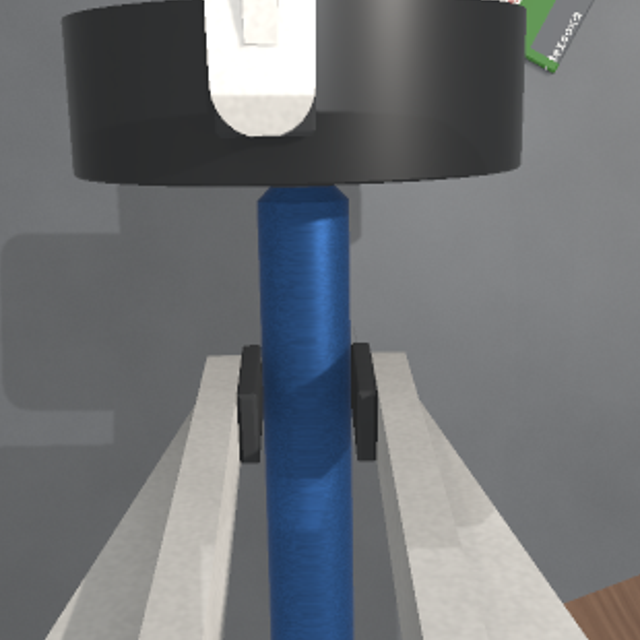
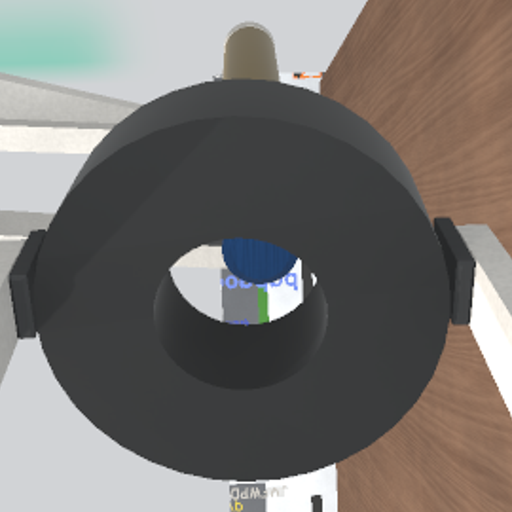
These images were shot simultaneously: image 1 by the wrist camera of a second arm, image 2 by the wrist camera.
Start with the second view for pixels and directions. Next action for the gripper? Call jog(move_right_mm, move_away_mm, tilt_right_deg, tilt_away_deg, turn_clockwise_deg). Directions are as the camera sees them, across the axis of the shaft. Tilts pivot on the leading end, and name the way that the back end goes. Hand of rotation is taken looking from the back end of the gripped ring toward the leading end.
jog(2.6, 0.7, 2, 0, 0)
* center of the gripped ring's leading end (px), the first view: x=297, y=168
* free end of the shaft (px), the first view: x=302, y=186
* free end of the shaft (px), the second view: x=260, y=255
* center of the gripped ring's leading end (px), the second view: x=244, y=258
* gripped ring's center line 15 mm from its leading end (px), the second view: x=241, y=305
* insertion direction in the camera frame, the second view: [0.00, -0.43, 0.90]
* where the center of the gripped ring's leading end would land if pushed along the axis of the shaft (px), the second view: x=244, y=251
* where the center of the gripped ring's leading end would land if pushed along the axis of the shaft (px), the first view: x=297, y=187
